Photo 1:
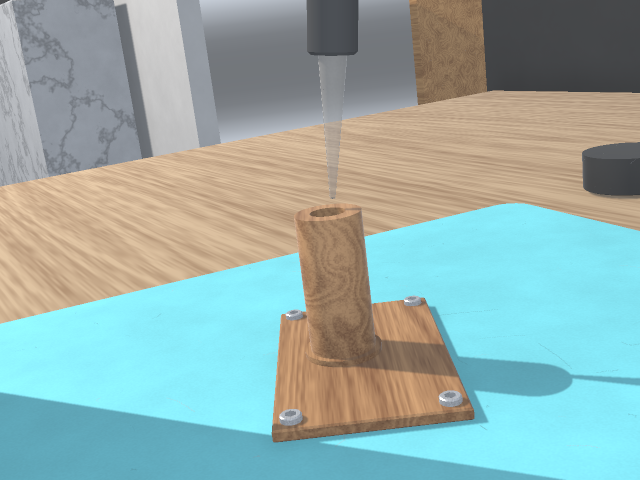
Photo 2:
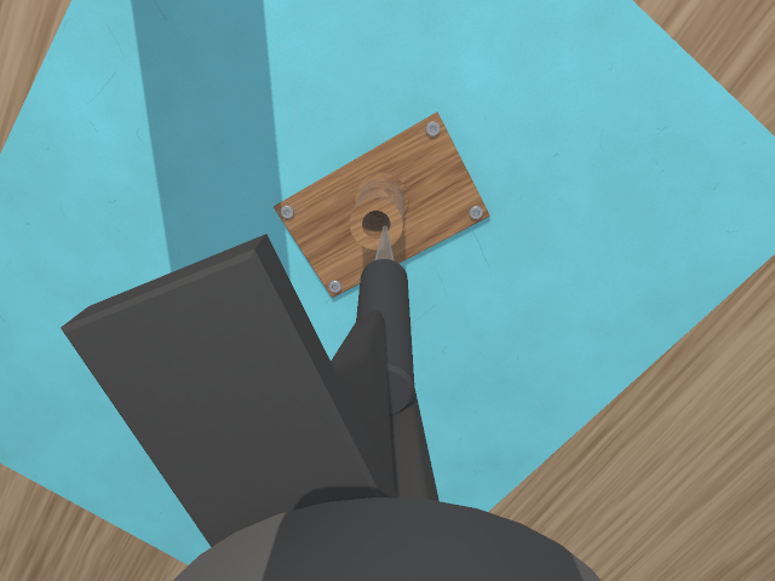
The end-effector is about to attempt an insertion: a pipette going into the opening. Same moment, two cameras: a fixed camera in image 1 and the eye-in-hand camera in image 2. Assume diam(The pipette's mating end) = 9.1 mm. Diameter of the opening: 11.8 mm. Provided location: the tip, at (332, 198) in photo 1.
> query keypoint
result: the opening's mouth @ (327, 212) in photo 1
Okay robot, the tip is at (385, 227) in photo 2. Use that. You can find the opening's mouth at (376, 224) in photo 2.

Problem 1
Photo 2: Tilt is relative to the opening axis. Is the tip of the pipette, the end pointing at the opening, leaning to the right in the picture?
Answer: No
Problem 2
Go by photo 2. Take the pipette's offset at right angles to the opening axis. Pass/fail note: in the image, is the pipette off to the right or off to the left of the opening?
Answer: Off to the right
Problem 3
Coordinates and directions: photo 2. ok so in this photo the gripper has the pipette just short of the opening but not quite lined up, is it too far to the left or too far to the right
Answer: too far to the right
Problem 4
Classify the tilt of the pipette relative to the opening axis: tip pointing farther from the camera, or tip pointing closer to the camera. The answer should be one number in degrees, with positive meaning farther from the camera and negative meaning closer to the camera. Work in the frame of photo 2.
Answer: -6
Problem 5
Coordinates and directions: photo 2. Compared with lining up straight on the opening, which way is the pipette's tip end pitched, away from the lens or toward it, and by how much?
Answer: Toward the lens, 6°
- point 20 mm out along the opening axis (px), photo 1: (320, 151)
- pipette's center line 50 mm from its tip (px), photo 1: (332, 40)
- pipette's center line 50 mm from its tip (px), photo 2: (384, 285)
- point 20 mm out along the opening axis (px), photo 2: (373, 238)
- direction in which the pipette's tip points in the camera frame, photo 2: [0.00, -0.47, 0.88]
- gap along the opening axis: 3.7 mm
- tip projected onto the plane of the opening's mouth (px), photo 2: (385, 225)
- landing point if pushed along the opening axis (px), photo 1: (333, 209)
